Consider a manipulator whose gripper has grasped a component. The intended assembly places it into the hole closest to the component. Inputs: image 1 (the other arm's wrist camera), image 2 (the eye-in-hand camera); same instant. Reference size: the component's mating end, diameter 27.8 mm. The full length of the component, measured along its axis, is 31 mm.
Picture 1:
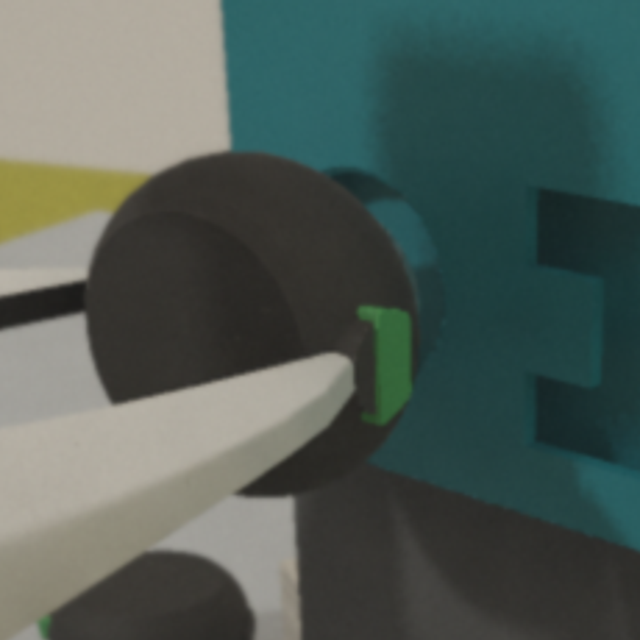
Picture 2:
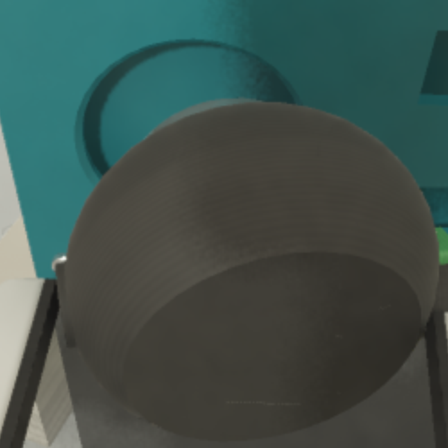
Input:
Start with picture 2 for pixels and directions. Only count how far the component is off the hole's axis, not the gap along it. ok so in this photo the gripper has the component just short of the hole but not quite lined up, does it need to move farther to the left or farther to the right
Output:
farther to the left
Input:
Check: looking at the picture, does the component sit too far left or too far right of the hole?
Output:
Too far right
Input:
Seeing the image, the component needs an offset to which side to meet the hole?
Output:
The left
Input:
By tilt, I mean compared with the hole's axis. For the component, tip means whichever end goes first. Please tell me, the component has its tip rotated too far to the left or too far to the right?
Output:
Too far to the left.
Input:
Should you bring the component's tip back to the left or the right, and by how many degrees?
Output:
The right, 9°
